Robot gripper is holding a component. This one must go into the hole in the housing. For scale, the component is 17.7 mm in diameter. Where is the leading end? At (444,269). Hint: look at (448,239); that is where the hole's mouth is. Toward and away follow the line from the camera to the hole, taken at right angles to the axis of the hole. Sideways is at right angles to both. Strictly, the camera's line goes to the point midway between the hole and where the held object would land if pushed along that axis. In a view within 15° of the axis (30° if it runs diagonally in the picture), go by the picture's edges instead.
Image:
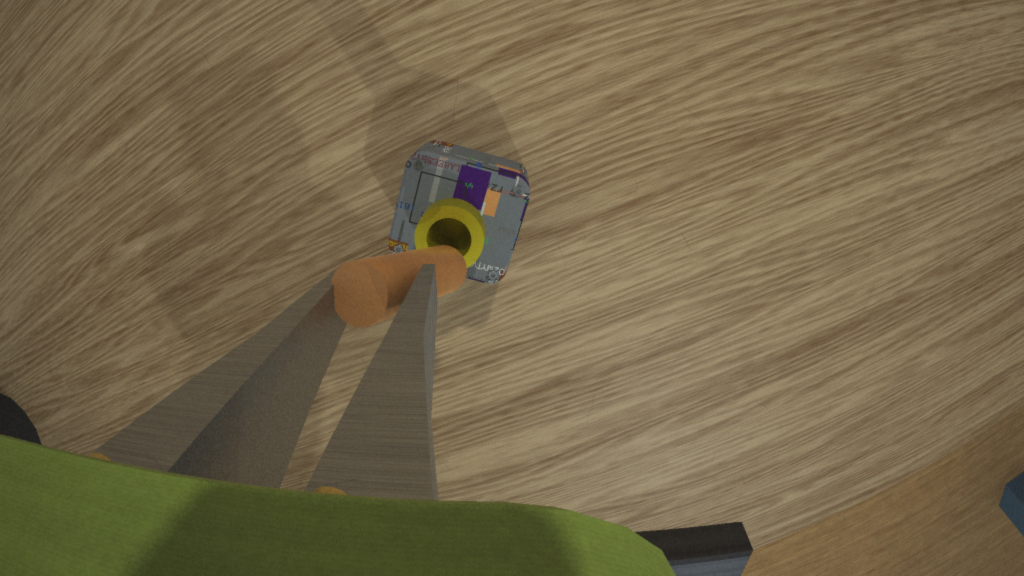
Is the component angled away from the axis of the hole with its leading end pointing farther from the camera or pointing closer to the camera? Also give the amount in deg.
Farther, 9°
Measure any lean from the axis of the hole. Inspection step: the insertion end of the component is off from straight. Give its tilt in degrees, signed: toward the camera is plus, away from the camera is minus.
-9°
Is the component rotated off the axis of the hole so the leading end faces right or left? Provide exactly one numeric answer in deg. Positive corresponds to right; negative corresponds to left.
18
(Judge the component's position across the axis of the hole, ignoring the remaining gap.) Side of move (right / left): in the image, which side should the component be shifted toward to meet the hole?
Left
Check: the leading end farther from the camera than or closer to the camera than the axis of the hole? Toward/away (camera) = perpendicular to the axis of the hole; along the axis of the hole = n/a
Farther
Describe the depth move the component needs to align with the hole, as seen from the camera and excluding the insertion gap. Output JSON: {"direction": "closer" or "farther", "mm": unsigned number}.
{"direction": "closer", "mm": 5.1}
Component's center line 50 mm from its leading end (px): (380,287)
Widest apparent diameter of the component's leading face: 48 px
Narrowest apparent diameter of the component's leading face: 44 px
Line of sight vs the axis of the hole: 19°
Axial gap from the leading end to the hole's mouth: 18.2 mm
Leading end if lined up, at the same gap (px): (443,255)
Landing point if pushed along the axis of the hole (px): (449,252)
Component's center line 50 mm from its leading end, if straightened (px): (423,333)
